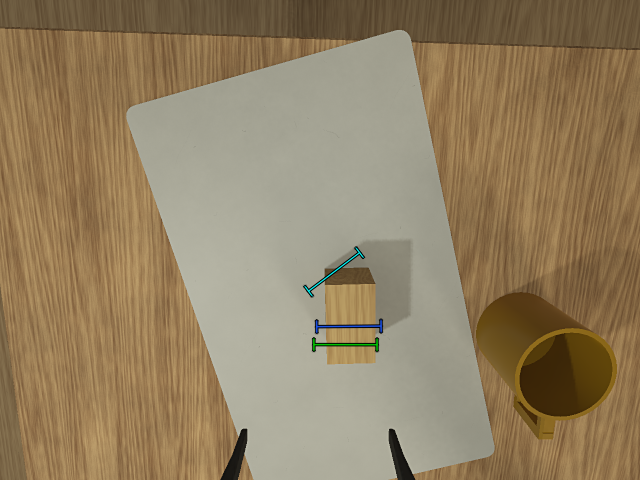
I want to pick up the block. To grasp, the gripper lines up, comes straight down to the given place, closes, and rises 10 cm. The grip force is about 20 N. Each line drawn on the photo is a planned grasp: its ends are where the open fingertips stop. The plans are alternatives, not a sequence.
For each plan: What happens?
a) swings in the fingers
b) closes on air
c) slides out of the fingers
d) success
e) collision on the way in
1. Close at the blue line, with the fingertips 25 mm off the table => d
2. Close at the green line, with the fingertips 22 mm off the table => d
